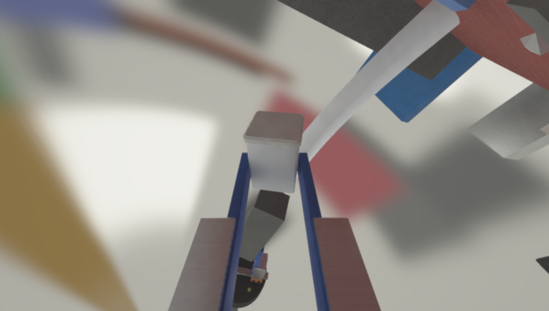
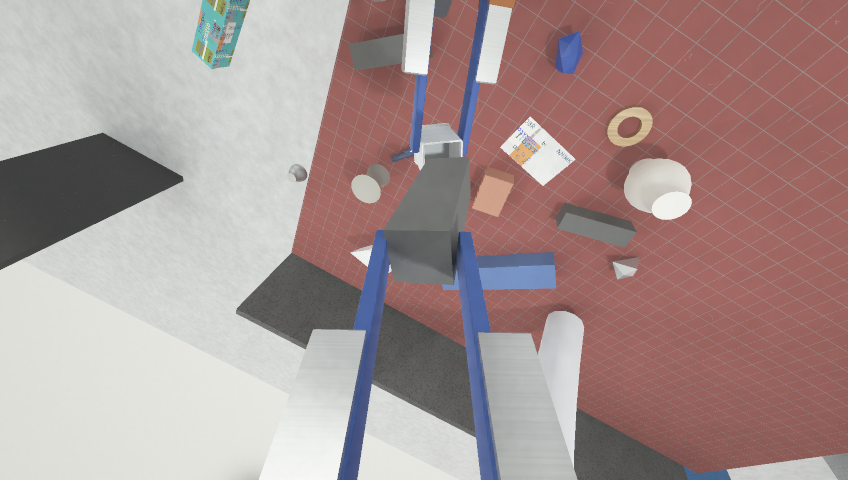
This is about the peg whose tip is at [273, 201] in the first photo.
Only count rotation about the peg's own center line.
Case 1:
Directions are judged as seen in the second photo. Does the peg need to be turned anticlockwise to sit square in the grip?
no
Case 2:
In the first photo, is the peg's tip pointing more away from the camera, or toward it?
toward
